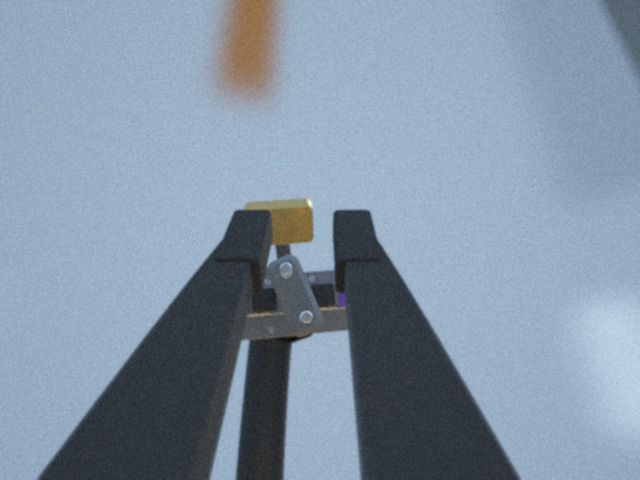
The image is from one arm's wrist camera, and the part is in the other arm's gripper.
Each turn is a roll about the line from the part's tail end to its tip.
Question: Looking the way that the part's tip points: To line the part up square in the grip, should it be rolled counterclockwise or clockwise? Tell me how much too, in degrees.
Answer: Counterclockwise, 19°
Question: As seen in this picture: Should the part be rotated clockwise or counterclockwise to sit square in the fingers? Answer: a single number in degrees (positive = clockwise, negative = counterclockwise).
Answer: 19
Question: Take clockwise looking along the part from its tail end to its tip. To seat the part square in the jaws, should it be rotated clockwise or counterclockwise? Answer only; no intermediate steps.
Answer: Counterclockwise
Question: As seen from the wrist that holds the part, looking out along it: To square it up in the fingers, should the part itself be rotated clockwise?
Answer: No
